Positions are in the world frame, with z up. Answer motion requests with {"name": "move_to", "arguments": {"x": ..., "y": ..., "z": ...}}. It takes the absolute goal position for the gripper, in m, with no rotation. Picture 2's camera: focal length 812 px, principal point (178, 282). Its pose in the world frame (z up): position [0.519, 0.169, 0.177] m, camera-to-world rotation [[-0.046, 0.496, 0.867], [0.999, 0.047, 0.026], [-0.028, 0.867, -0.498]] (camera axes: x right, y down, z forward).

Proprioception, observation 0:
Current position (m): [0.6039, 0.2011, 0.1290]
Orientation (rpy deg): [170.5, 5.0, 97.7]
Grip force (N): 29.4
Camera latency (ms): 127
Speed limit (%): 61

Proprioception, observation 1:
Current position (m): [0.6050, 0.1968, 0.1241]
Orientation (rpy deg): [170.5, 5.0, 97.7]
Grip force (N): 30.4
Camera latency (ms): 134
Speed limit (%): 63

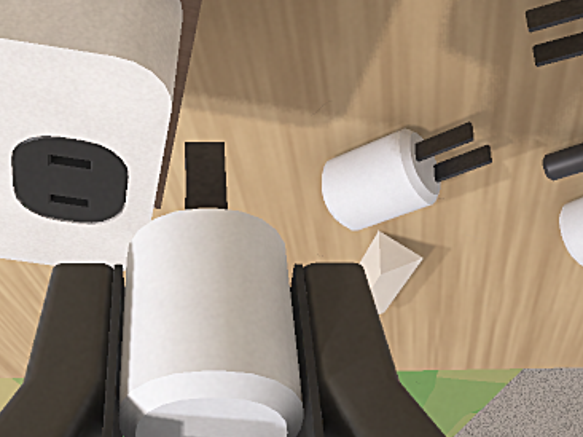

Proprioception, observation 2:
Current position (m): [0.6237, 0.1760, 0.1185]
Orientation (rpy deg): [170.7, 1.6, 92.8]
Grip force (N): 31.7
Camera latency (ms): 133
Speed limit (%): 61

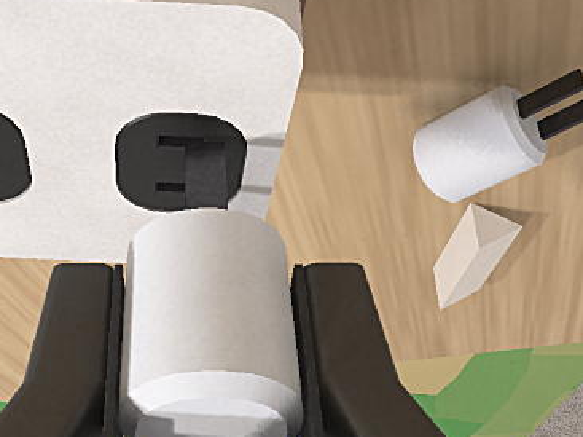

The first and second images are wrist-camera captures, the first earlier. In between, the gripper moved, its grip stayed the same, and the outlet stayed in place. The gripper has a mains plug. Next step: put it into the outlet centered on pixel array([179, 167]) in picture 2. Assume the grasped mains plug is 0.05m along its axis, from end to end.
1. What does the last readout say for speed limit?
61%
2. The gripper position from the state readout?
[0.6237, 0.1760, 0.1185]
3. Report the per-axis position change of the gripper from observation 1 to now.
[0.0187, -0.0208, -0.0056]
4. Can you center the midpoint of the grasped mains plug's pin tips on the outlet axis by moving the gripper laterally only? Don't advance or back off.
{"name": "move_to", "arguments": {"x": 0.6260, "y": 0.1720, "z": 0.1185}}
